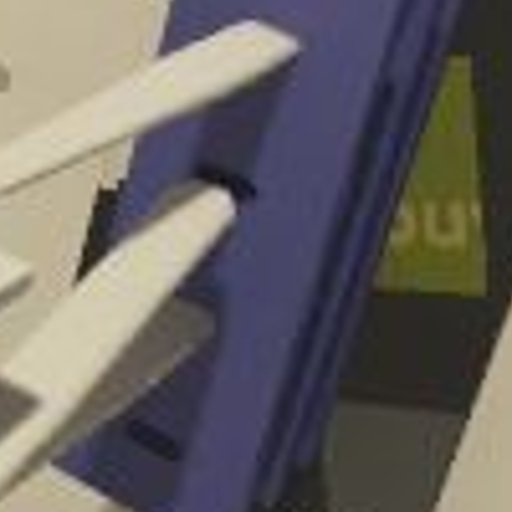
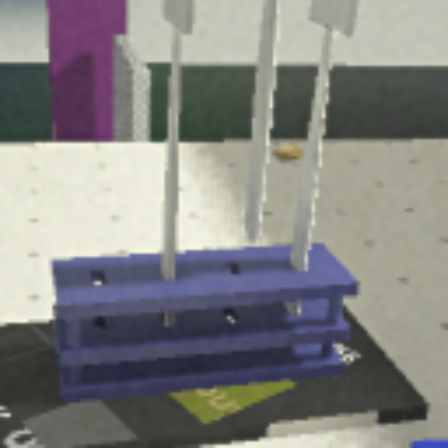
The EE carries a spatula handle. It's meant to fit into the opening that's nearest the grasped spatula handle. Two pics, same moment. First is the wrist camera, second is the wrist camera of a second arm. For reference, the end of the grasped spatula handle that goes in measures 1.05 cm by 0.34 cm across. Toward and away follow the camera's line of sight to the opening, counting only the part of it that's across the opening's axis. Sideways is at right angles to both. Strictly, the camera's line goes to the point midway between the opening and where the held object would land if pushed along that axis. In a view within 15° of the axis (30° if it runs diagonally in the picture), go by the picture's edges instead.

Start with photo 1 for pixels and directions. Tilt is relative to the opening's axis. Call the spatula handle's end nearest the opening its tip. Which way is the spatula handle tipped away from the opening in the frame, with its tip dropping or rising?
rising
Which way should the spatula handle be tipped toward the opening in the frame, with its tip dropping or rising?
dropping
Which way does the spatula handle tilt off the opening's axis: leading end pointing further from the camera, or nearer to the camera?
Further
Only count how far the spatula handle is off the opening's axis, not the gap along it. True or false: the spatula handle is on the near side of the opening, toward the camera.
True
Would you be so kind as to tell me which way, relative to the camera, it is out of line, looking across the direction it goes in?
Toward the camera
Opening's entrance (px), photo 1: (226, 183)
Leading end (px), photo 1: (212, 192)
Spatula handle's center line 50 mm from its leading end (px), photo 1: (62, 360)
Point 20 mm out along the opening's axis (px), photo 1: (165, 223)
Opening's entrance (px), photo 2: (234, 268)
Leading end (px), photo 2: (251, 238)
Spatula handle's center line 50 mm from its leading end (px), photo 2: (262, 105)
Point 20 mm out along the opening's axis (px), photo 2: (238, 218)
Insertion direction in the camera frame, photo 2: [-0.05, 0.87, 0.50]
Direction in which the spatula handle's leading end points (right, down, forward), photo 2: [-0.02, 0.79, 0.61]
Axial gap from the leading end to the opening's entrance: 13 mm
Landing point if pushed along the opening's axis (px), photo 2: (248, 271)
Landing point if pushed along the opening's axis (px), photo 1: (250, 167)
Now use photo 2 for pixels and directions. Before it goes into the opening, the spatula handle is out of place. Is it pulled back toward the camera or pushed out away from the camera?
Pulled back
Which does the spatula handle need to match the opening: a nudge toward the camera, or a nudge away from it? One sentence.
It needs a nudge away from the camera.
